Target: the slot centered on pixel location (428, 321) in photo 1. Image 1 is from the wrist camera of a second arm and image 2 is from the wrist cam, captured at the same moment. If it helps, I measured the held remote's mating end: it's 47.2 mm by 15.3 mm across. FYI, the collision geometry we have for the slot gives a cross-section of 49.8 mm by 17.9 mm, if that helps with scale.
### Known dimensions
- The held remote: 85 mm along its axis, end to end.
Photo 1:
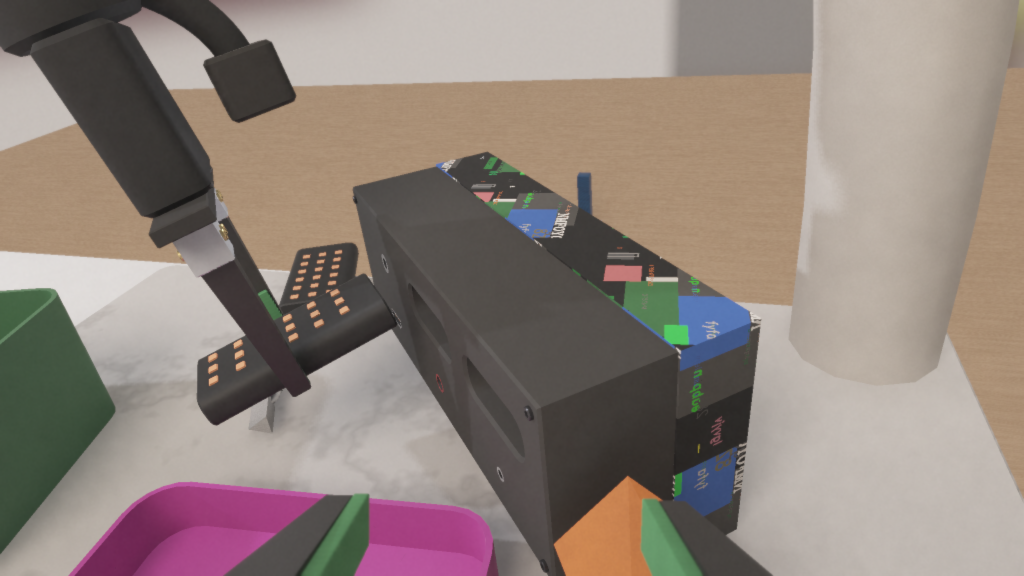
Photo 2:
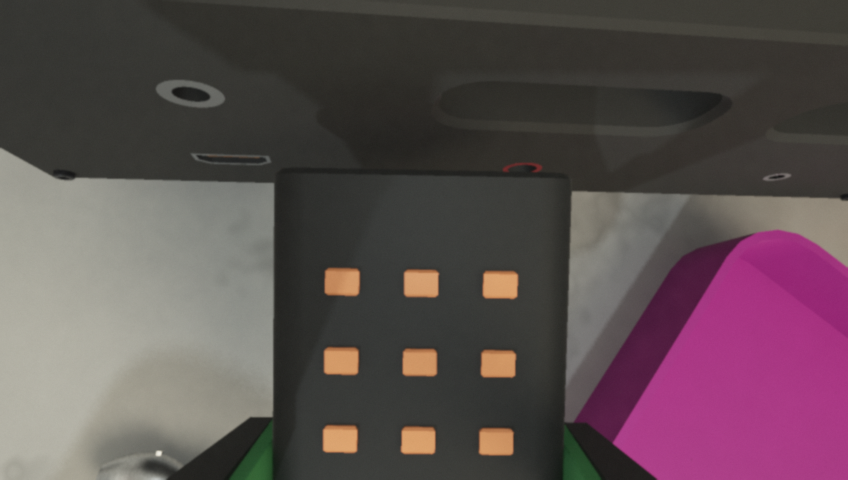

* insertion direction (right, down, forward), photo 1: [0.89, -0.29, 0.34]
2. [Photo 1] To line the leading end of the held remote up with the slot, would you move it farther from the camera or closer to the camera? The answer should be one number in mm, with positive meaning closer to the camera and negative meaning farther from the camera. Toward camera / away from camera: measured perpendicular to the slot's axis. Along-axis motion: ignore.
23.0
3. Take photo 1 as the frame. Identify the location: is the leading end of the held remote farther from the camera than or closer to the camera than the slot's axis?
farther
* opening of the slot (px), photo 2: [579, 112]
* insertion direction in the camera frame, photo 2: [-0.01, -0.98, 0.17]
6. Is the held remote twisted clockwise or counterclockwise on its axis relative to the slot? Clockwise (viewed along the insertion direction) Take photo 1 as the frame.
counterclockwise
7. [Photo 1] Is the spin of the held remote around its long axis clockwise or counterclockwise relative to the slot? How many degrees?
counterclockwise, 7°
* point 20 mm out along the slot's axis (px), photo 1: [384, 336]
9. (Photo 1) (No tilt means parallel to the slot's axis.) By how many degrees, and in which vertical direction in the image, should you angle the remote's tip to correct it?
11° down
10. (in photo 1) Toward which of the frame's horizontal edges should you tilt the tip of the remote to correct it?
Toward the bottom edge
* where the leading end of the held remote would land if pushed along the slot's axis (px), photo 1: [407, 289]
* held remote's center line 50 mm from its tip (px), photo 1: [280, 351]
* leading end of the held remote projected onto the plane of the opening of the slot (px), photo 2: [422, 98]
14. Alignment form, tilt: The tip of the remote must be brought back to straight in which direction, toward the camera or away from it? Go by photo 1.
The tip must be brought back 7° away from the camera.
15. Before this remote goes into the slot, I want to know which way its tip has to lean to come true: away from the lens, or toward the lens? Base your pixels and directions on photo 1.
Away from the lens
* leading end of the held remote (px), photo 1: [380, 297]
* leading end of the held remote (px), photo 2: [423, 172]
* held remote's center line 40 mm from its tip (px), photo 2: [418, 415]
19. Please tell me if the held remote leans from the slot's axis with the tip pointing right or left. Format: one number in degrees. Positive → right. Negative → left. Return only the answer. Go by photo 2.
3
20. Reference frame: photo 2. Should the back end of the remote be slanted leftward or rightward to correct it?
It should be slanted rightward.
